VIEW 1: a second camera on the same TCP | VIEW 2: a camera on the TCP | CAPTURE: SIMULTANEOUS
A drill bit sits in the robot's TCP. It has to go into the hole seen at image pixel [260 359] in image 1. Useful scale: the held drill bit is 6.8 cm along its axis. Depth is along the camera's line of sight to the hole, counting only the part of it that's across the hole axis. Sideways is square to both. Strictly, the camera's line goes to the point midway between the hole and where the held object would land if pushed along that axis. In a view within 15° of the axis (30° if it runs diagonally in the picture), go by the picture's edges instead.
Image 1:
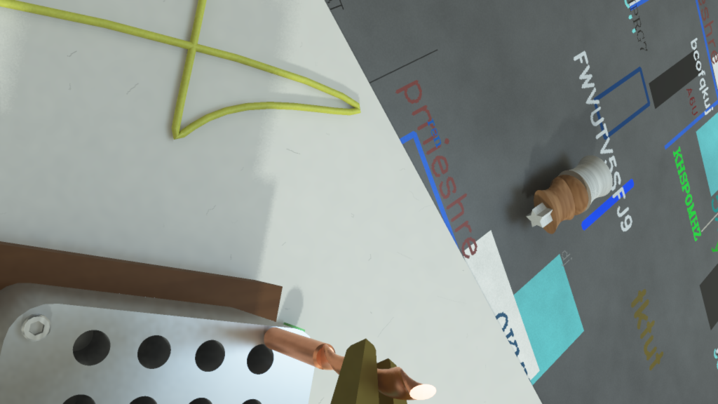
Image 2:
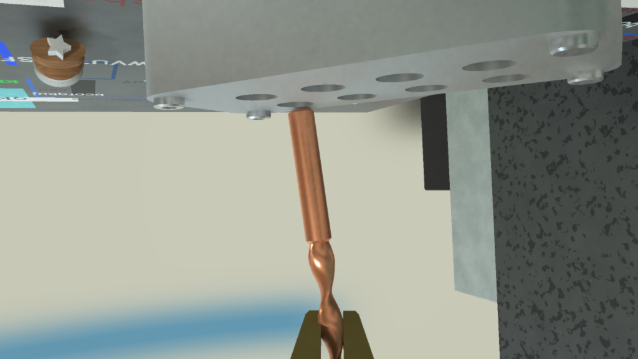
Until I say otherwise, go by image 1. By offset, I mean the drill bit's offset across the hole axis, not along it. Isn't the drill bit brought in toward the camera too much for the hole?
No
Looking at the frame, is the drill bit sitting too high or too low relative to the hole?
Too high
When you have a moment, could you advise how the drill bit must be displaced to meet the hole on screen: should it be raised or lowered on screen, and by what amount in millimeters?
Lowered, 6 mm
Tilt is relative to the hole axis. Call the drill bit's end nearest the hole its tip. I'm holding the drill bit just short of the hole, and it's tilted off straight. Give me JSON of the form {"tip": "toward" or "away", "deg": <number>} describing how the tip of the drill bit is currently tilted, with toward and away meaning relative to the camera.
{"tip": "away", "deg": 5}
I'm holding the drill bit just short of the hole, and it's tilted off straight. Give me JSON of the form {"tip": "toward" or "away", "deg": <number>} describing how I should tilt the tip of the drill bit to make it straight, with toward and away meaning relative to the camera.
{"tip": "toward", "deg": 5}
